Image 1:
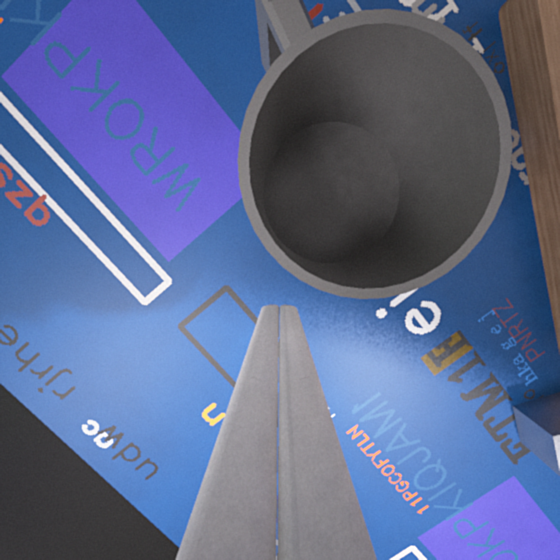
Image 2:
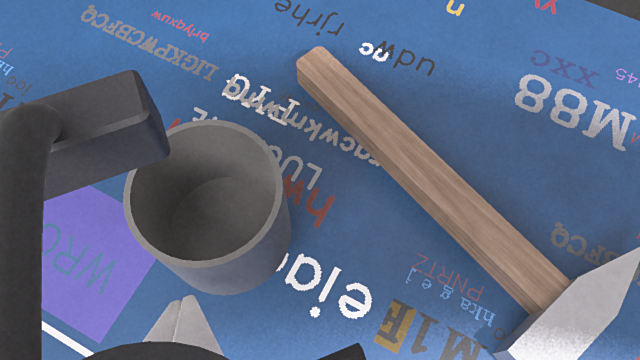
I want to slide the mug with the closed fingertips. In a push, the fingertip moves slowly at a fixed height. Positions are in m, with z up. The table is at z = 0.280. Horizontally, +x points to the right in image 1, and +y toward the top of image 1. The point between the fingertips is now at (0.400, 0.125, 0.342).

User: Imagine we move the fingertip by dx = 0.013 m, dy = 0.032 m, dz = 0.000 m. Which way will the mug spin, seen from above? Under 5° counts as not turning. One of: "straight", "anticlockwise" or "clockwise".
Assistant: straight
